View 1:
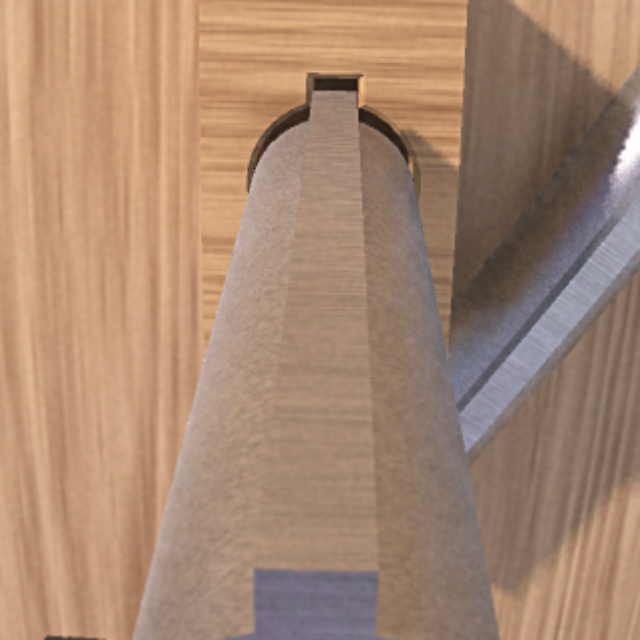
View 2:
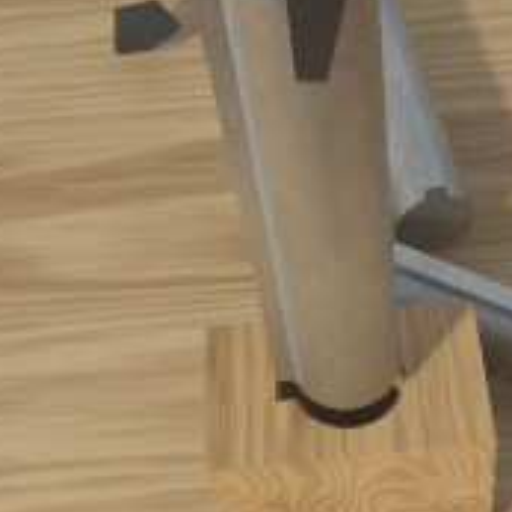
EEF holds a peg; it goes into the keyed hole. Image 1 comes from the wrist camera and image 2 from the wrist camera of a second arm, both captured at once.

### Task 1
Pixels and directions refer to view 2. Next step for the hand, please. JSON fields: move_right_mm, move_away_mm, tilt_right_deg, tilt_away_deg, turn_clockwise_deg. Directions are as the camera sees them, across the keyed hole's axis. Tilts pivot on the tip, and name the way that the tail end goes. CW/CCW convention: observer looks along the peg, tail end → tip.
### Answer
{"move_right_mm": 0.0, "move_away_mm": 0.1, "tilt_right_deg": 0, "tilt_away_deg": 0, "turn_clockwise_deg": 0}
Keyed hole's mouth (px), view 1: (333, 184)
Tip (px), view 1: (332, 197)
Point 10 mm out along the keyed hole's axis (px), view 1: (333, 202)
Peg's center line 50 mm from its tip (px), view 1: (328, 323)
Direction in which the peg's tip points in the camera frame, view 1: [0.01, -0.30, 0.96]
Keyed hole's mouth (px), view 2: (349, 378)
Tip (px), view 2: (347, 363)
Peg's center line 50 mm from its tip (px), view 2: (330, 235)
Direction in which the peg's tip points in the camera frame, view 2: [0.06, 0.60, 0.80]
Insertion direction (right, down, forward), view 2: [0.06, 0.60, 0.80]
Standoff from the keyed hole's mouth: 7.3 mm
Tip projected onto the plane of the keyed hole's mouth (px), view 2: (349, 378)
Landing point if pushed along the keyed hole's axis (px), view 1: (332, 184)
